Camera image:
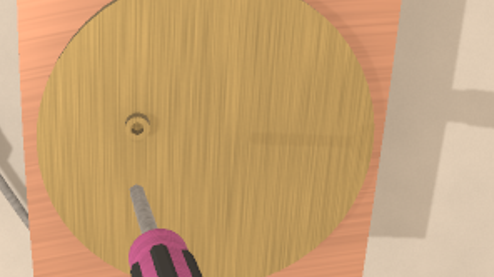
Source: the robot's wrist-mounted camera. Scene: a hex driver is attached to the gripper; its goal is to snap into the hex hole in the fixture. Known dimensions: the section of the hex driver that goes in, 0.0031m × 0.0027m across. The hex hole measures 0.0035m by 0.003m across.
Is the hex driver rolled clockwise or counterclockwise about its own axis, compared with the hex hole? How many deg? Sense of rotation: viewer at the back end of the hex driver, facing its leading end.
Unclear from this view: probably between 14 degrees clockwise and 20 degrees counterclockwise. A closer look or another angle would help.

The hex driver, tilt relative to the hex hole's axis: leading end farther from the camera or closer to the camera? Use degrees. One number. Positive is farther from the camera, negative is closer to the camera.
3

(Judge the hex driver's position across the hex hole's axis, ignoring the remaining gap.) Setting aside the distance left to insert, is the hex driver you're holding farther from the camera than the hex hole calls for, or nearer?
Farther

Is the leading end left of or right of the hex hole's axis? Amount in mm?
0 mm
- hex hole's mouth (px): [137, 128]
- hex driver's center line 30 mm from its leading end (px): [155, 248]
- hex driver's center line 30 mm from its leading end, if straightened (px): [135, 257]
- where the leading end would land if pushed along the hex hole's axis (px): [137, 134]
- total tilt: 7 degrees
